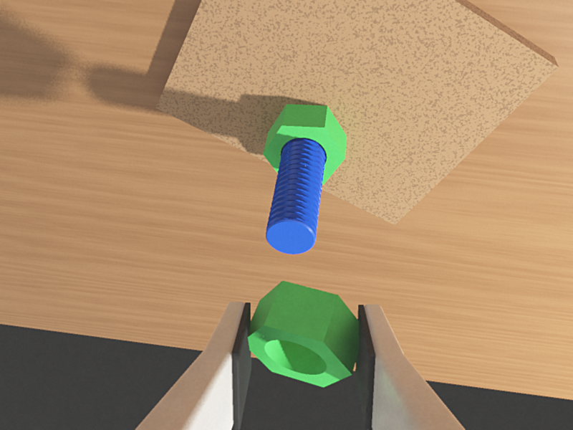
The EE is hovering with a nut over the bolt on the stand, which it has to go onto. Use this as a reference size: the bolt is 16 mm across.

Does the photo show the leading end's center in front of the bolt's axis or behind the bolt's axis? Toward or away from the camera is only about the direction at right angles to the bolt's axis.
in front
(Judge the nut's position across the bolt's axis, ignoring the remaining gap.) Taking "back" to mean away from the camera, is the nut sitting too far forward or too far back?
too far forward
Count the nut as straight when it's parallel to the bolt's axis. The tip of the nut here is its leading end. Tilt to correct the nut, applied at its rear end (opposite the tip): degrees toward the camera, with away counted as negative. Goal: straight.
6.2°
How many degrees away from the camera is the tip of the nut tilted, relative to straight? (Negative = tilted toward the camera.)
-6.2°
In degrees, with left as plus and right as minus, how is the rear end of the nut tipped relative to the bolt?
+11.6°
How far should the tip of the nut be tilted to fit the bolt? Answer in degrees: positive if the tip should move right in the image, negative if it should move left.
-11.6°
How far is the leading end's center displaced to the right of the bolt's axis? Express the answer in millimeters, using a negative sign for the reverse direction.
8.9
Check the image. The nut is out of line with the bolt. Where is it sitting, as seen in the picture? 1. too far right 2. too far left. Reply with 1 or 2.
1
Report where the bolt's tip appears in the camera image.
(290, 238)
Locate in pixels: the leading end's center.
(311, 313)
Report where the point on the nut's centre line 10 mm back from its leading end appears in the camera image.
(299, 345)
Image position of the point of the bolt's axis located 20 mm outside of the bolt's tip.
(281, 290)
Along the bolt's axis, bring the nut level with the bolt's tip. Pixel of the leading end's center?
(319, 240)
